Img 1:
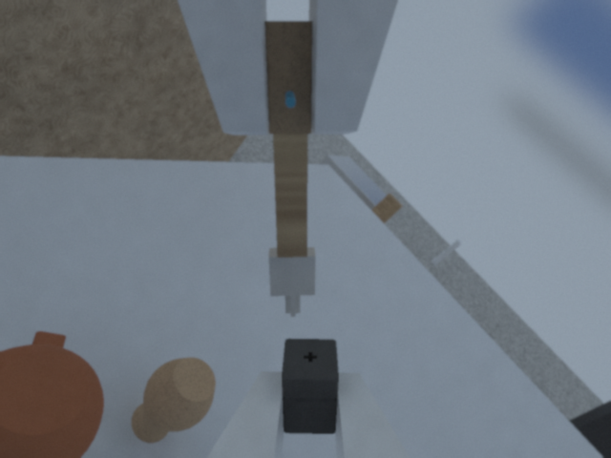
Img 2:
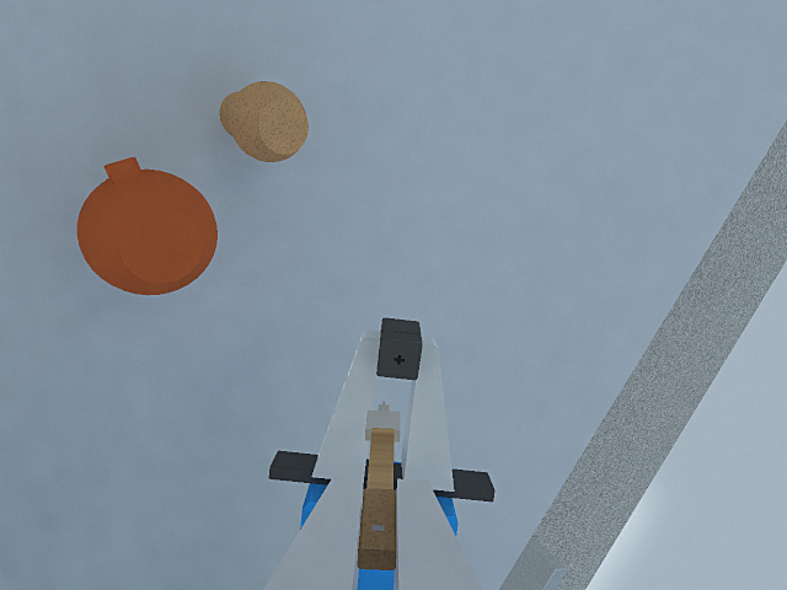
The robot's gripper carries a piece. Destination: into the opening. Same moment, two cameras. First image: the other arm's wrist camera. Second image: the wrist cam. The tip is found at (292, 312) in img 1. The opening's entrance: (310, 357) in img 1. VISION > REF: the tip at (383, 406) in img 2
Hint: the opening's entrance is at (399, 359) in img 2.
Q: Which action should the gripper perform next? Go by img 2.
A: Twist the piece 4 degrees clockwise, as seen from its rear end. Move the piece 5.0 mm right and 6.6 mm to the near side. Then slide it straight in.
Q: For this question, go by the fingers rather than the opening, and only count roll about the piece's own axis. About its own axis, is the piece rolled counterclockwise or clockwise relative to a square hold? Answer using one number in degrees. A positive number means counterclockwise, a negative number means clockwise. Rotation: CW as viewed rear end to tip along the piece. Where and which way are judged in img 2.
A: 0
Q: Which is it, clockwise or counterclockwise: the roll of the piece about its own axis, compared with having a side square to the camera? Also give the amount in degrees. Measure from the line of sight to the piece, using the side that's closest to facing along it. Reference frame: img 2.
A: Hard to tell from this view: somewhere between 9 degrees clockwise and 24 degrees counterclockwise. I'd look again from closer, or from another side.
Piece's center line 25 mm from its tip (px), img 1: (291, 217)
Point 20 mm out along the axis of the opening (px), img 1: (311, 299)
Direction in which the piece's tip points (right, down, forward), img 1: [0.00, 0.90, 0.44]
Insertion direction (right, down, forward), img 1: [0.00, 0.90, 0.44]
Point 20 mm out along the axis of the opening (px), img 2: (399, 385)
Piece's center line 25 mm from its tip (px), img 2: (381, 452)
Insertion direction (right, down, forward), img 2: [0.00, -0.29, 0.96]
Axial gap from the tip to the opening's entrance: 21.7 mm
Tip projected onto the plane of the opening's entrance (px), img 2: (385, 376)
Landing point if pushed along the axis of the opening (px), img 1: (293, 376)
